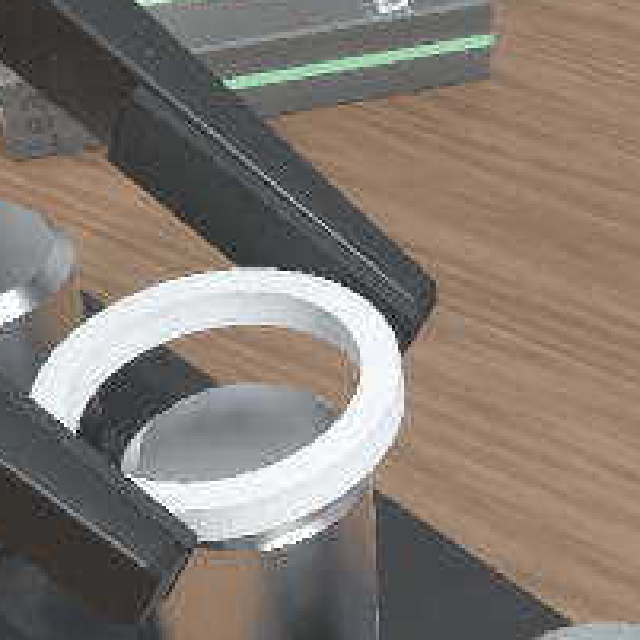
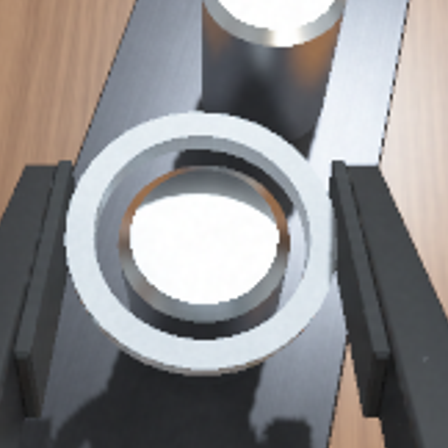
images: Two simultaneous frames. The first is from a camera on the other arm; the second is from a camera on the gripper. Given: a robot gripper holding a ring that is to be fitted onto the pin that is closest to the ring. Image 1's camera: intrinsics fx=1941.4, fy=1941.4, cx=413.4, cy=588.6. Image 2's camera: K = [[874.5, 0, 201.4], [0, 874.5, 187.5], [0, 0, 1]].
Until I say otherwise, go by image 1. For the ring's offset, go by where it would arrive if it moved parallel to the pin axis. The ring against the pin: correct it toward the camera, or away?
toward the camera

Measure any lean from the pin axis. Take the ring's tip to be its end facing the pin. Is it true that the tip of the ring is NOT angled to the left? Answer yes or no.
yes

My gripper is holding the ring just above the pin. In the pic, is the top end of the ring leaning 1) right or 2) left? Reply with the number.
2

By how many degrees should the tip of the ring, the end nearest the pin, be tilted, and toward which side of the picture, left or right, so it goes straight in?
6° to the left

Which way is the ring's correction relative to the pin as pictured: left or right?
Right

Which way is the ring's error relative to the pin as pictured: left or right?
Left
